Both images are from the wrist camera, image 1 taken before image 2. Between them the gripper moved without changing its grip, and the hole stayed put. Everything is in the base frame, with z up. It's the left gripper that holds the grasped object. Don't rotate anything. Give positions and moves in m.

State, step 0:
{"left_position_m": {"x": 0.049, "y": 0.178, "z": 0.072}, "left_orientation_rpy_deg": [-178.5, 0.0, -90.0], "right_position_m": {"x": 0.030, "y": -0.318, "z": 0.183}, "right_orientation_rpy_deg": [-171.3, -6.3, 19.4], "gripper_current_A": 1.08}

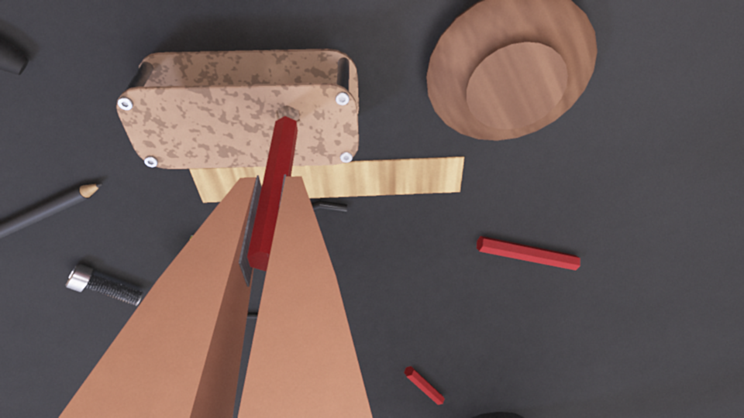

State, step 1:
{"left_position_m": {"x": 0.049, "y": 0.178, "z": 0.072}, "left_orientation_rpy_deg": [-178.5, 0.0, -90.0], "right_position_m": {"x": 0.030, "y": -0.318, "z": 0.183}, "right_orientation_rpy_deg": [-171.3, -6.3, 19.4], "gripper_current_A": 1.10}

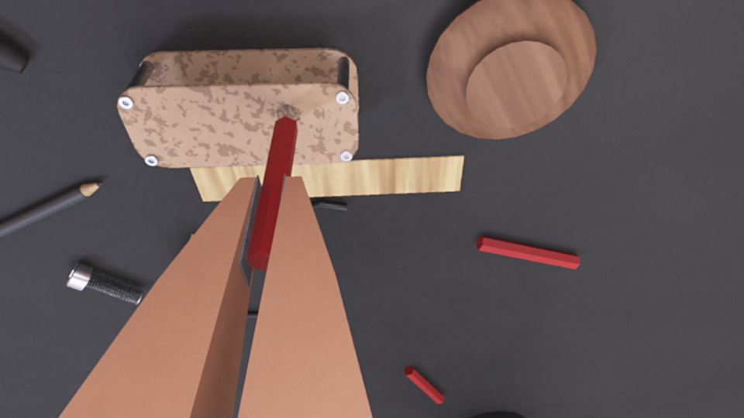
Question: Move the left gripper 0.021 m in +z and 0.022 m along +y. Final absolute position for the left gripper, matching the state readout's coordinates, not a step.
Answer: {"x": 0.049, "y": 0.200, "z": 0.093}

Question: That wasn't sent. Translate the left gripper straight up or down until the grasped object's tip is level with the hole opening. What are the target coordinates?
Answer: {"x": 0.049, "y": 0.178, "z": 0.065}

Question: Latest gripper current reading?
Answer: 1.10 A
